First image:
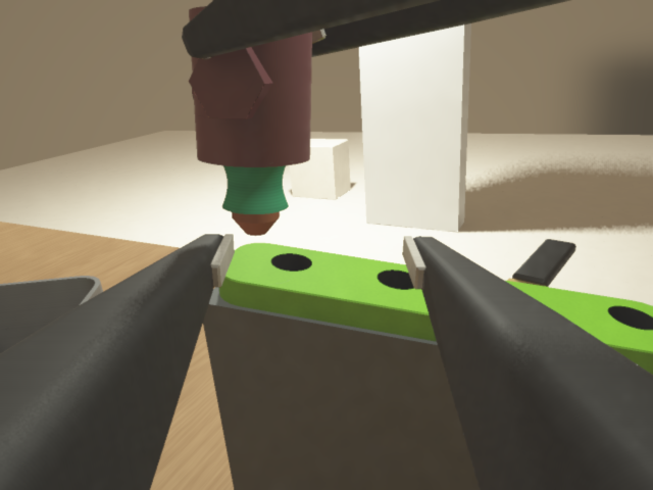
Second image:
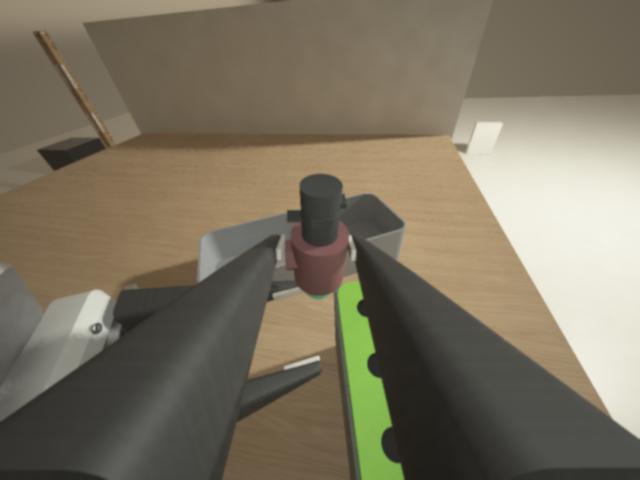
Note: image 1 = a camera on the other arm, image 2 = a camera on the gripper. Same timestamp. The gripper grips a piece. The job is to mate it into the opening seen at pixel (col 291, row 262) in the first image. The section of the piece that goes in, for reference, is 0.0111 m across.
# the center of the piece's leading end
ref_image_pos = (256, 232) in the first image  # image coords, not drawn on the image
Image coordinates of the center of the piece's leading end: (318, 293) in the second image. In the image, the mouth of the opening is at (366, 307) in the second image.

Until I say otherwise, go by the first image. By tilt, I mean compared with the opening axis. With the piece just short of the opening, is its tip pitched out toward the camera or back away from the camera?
Out toward the camera
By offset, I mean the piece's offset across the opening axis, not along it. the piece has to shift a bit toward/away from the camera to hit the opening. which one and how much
away, 28 mm
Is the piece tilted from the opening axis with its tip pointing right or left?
right
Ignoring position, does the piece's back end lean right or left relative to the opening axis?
left
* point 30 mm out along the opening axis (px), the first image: (297, 165)
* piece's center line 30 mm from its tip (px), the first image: (253, 99)
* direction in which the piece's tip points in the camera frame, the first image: [-0.02, 0.95, 0.32]
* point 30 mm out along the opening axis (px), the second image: (372, 283)
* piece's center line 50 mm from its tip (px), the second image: (319, 227)
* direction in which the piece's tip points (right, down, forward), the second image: [-0.02, 0.70, 0.71]
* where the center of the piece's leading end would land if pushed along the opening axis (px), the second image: (320, 308)
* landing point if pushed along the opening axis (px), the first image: (253, 308)
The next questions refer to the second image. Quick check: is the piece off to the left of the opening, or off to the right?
It's off to the left.
